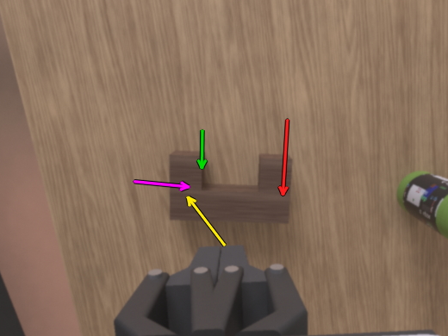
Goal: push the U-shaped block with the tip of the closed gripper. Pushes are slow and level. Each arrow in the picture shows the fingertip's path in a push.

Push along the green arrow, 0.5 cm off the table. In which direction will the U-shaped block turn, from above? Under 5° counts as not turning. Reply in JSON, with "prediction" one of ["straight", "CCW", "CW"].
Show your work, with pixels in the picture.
The push goes from (202, 130) to (201, 167).
In the picture, it goes mostly down.
The center of mass is at (230, 191).
The push's line passes left of the center of mass.
Pushing down, left of the center of mass, turns it counterclockwise.
Answer: {"prediction": "CCW"}
